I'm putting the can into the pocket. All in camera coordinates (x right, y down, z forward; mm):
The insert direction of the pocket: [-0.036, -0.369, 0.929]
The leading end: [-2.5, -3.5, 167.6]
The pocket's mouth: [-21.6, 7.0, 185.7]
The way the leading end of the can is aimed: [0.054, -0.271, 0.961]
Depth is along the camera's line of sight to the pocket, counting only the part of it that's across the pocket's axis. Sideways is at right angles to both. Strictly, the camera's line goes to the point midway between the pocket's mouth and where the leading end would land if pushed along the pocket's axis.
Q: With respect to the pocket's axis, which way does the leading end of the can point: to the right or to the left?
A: right
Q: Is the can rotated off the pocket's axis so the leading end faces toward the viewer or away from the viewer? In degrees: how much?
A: 5 degrees away
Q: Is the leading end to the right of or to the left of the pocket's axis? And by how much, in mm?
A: 17 mm right
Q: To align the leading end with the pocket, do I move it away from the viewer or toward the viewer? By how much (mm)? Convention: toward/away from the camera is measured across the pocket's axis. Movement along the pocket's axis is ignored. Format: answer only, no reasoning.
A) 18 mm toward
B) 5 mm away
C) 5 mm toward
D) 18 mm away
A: D
